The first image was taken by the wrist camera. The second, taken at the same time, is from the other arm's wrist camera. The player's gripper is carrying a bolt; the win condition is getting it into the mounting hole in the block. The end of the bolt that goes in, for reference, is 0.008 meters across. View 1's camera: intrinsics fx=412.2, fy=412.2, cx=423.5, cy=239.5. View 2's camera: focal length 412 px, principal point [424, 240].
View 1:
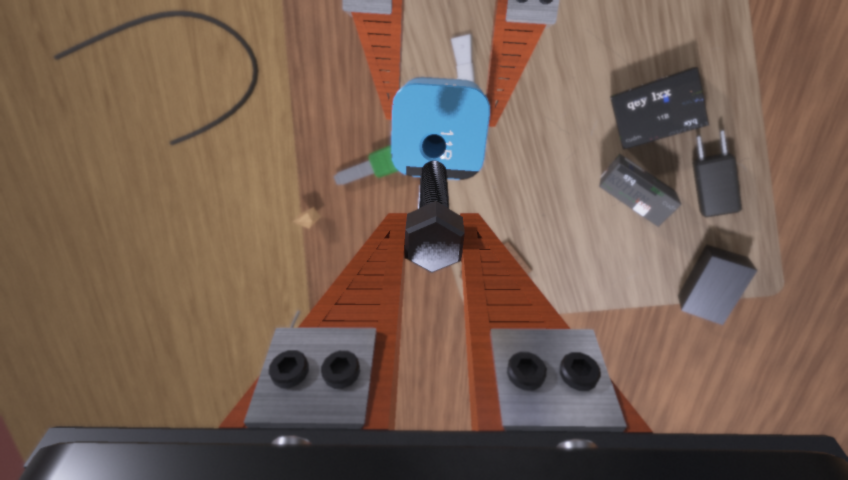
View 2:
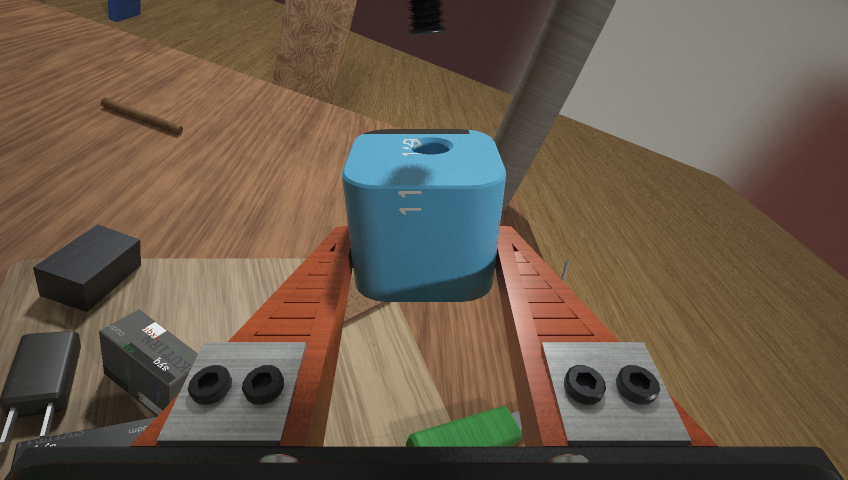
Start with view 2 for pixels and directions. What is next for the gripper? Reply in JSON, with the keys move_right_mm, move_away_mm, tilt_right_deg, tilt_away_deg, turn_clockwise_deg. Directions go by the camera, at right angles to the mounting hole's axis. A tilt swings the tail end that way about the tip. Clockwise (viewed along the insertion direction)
{"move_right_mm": 0.9, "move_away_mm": -2.5, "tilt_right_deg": 2, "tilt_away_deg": -6, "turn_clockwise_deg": 0}
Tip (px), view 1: [433, 172]
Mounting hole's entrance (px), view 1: [434, 146]
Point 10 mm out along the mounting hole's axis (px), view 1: [433, 153]
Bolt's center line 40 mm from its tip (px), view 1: [433, 242]
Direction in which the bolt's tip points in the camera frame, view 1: [0.02, -0.52, 0.85]
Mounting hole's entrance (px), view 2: [430, 145]
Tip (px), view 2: [426, 33]
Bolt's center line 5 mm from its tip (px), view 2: [425, 4]
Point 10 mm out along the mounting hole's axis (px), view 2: [430, 99]
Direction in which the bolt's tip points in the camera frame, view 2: [0.04, 0.88, 0.48]
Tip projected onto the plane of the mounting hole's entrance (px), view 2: [426, 141]
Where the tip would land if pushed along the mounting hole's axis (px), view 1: [436, 154]
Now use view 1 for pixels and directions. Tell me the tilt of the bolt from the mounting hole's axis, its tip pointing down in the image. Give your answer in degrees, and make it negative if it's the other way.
-6
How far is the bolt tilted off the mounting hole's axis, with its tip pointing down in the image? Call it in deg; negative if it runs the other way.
-6
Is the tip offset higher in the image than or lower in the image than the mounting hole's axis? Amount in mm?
Lower, 2.6 mm
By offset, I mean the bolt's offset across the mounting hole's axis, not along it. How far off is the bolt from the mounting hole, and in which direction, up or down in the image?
2.6 mm down
